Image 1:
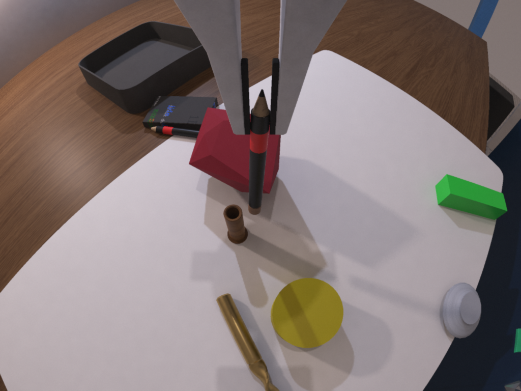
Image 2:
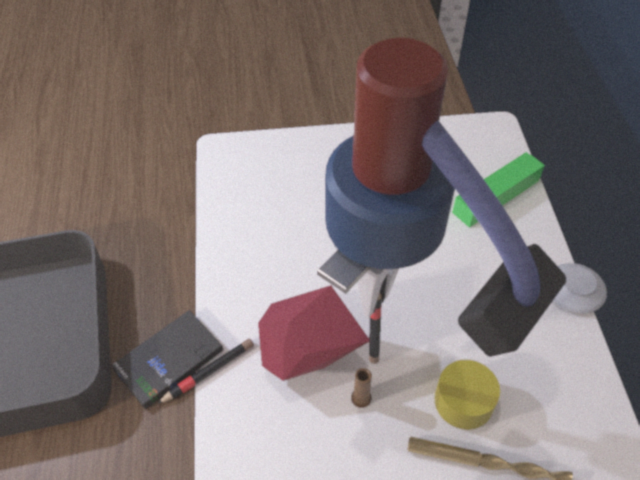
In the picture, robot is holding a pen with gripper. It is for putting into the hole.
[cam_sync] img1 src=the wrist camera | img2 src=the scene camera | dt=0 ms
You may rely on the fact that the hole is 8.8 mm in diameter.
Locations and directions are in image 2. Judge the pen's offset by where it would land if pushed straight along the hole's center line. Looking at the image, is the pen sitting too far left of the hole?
No
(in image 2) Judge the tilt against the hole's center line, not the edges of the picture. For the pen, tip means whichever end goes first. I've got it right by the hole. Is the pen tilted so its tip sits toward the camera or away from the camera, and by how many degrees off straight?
Tip toward the camera, 5°
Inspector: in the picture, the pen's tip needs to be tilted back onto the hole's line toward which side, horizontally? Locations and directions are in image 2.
Left
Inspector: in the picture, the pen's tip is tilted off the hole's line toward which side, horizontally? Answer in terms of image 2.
Right
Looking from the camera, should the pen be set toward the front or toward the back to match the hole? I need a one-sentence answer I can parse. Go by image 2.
It should be set toward the front.
